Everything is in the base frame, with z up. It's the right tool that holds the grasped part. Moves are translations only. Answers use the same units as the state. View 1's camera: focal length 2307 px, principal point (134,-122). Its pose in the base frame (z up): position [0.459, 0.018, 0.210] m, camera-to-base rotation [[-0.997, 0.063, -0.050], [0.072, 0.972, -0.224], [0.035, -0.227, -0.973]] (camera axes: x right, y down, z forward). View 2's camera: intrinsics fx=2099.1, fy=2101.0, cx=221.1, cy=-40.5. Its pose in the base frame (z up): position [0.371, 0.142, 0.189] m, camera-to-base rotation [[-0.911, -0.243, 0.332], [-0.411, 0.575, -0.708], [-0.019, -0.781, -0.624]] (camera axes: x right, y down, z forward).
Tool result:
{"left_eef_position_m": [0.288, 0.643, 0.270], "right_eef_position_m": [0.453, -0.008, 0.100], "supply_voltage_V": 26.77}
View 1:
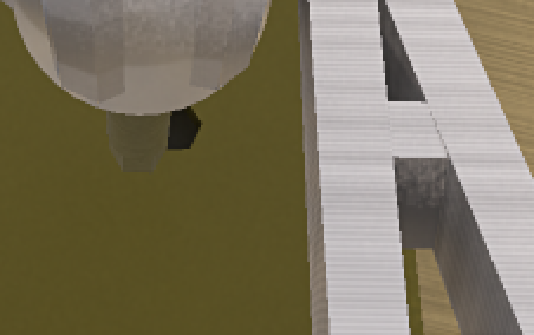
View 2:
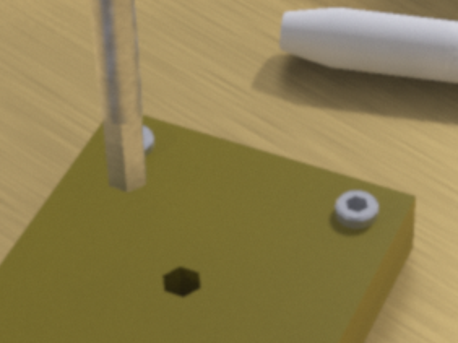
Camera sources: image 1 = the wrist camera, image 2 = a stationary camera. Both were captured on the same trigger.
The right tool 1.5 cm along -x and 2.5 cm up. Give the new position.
[0.438, -0.008, 0.125]
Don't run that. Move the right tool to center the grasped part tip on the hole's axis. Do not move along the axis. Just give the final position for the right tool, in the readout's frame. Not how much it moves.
[0.449, -0.012, 0.100]
